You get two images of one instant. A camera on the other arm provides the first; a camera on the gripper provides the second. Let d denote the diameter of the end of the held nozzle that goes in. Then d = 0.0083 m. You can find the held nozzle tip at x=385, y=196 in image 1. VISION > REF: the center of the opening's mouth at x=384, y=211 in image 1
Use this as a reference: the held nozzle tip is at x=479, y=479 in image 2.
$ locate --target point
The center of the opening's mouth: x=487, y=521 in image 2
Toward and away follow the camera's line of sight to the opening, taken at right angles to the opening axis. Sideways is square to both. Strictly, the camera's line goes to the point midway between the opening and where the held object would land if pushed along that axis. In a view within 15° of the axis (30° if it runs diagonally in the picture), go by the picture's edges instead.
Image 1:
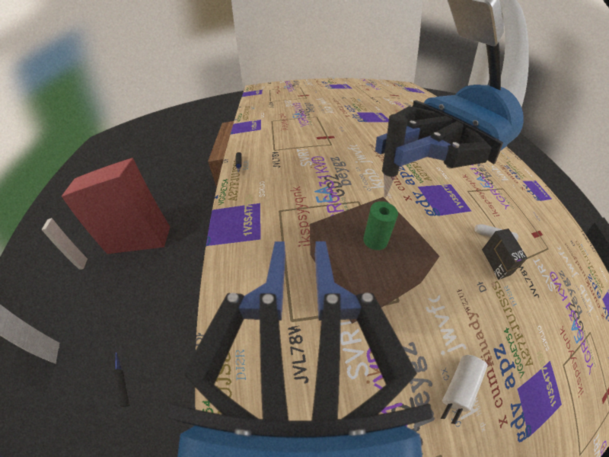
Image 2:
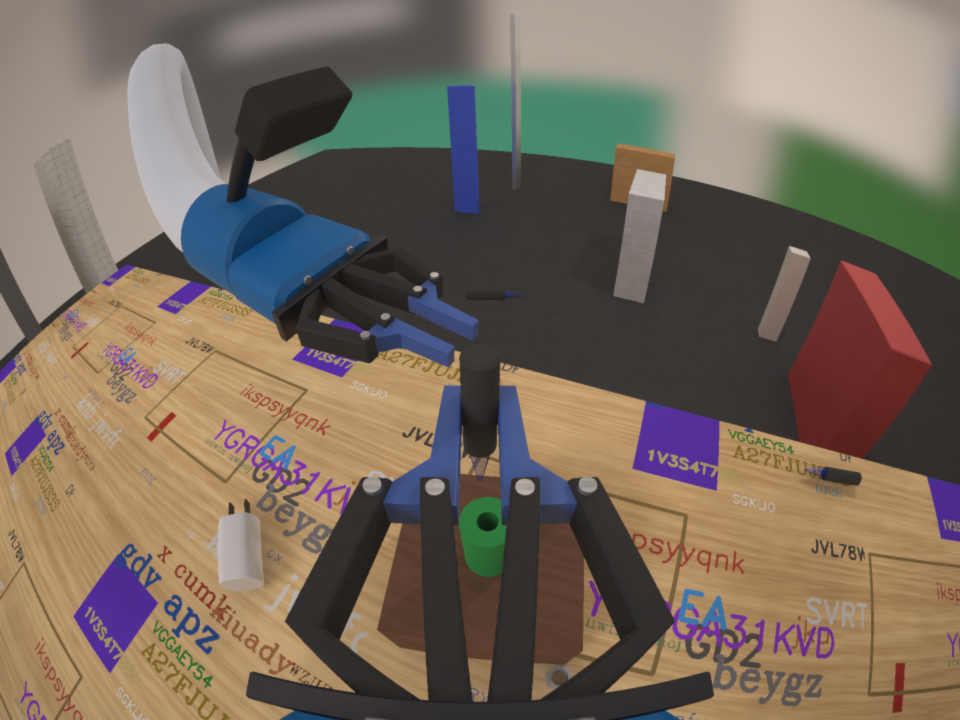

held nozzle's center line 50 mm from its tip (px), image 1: x=396, y=131
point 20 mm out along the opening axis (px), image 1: x=389, y=191
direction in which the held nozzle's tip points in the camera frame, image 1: [0.08, 0.68, 0.73]
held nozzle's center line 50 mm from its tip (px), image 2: x=479, y=380
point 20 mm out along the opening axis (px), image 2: x=486, y=497
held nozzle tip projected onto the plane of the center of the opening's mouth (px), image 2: x=481, y=505
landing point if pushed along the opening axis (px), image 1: x=379, y=216
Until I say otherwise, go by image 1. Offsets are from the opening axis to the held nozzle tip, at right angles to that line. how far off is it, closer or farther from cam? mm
closer, 7.5 mm
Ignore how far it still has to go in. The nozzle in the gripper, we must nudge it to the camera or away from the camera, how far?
Away from the camera, 7.5 mm.
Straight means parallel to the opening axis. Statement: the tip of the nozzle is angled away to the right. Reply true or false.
true
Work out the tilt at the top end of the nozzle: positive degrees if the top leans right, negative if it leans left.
-2°
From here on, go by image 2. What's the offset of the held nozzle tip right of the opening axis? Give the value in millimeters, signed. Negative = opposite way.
-2.0
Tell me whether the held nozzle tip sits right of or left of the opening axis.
left
